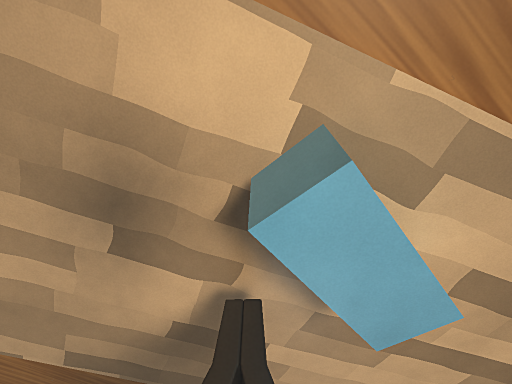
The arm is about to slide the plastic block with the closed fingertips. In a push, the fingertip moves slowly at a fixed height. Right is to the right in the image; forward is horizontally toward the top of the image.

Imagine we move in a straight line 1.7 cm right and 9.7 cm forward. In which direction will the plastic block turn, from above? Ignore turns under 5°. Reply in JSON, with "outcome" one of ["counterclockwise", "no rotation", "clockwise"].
{"outcome": "clockwise"}
